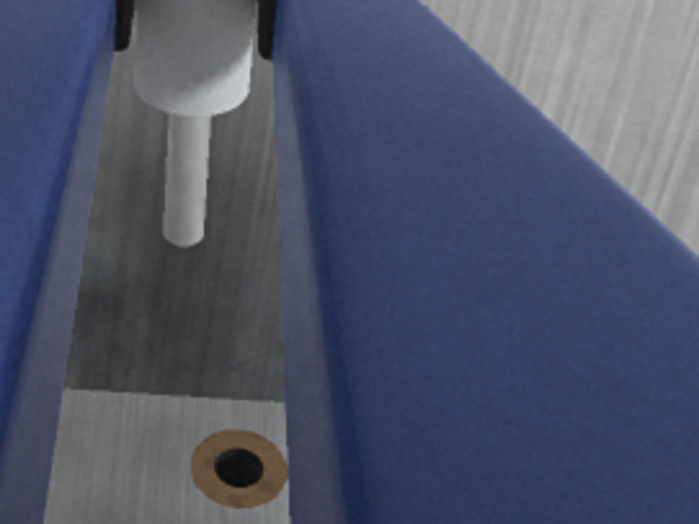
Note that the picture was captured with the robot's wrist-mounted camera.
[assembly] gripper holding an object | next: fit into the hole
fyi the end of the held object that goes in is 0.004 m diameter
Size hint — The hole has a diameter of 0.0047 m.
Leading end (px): (183, 237)
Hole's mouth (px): (238, 467)
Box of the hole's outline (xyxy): [214, 447, 263, 488]
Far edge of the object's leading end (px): (184, 228)
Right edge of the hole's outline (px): (263, 470)
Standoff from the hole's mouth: 14 mm
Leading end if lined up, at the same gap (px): (249, 354)
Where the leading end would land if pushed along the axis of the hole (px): (176, 344)
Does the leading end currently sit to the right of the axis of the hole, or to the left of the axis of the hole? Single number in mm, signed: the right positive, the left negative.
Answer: -7
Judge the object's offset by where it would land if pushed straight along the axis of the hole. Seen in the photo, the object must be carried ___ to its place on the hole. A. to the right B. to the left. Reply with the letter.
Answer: A
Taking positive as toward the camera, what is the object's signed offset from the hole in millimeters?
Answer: -15 mm
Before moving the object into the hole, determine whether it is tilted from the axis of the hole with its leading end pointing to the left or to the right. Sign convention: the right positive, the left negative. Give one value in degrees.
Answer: 0
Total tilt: 0 degrees
